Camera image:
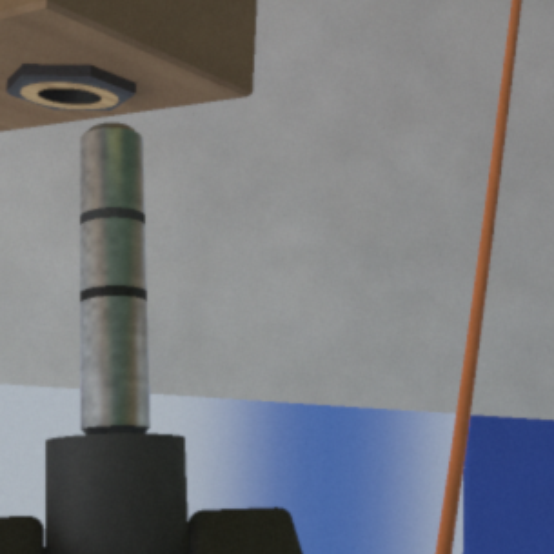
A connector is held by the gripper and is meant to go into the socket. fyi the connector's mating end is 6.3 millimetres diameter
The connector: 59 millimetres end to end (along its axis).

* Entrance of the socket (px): [69, 96]
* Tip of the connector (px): [111, 130]
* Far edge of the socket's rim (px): [69, 104]
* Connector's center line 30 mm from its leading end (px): [115, 439]
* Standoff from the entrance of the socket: 5 mm
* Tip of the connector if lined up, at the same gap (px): [65, 145]
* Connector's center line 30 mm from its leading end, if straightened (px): [88, 438]
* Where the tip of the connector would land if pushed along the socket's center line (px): [115, 78]
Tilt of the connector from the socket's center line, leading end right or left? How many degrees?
Left, 4.4°
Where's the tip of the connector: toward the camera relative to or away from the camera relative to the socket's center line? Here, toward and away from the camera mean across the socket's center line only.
Toward
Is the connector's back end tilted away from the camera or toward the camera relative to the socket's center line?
Toward
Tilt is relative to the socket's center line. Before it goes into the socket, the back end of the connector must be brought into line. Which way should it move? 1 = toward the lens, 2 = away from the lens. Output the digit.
2
